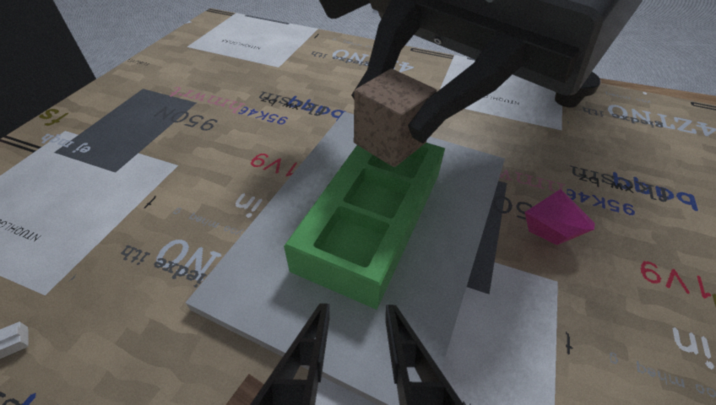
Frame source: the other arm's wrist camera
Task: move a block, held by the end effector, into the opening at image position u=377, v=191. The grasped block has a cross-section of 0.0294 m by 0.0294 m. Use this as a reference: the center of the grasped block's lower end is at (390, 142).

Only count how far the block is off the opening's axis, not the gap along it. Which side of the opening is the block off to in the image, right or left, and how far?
Right, 4 mm
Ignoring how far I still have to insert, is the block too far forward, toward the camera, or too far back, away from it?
It's too far back.
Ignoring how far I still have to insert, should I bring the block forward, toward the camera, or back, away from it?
I should bring it forward.
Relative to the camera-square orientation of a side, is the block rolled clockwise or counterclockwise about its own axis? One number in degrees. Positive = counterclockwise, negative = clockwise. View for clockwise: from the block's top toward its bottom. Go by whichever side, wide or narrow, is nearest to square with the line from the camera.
-35
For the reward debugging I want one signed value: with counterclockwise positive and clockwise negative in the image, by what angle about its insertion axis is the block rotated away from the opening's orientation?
-18°
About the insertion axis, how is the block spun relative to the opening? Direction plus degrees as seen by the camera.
CW 18°
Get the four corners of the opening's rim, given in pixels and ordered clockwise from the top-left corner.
(364, 167), (411, 182), (392, 219), (341, 201)
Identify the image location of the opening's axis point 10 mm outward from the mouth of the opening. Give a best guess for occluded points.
(378, 179)
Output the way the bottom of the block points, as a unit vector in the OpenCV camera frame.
[-0.02, 0.66, 0.75]
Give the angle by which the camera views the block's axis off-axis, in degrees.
51 deg
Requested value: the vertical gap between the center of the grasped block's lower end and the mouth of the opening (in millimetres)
26 mm
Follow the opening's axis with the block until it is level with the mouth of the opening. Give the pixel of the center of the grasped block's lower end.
(386, 175)
